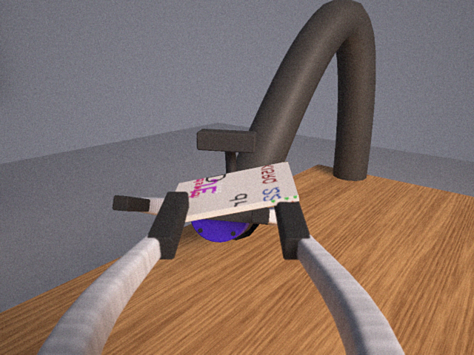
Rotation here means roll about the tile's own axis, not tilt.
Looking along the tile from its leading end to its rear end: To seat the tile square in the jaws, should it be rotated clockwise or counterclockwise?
Counterclockwise
